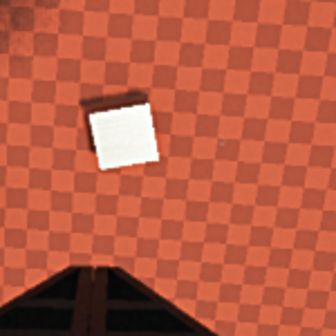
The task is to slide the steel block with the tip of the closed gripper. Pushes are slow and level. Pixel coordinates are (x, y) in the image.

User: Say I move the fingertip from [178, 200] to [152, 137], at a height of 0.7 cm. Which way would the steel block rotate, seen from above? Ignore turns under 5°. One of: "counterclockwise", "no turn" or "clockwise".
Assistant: counterclockwise

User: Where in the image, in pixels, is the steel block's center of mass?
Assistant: [124, 131]

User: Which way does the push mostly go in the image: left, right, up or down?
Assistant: up
